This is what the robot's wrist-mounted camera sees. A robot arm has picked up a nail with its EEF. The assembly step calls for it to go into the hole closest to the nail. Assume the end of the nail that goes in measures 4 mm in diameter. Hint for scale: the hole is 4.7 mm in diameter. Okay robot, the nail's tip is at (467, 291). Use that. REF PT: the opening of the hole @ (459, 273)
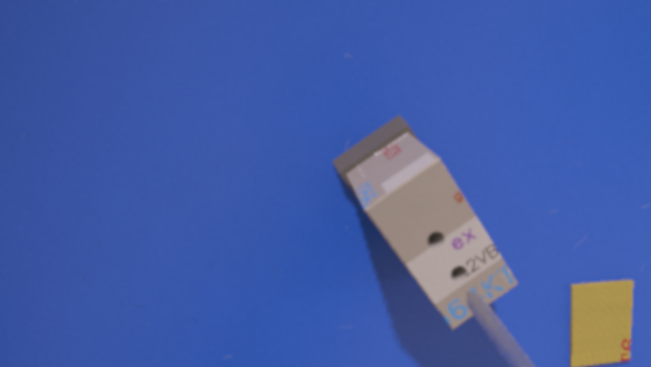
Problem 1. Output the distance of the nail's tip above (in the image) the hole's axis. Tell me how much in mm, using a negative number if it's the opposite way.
+2.6

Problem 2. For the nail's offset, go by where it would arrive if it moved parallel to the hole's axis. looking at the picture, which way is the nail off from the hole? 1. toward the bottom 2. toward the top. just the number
2

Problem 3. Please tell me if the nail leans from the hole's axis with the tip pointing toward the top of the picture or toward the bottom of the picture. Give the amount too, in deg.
down, 0.3°
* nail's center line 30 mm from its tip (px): (508, 347)
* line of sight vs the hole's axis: 26.7°
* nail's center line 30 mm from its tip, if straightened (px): (509, 348)
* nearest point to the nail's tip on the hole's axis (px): (478, 299)
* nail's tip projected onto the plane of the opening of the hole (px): (449, 266)
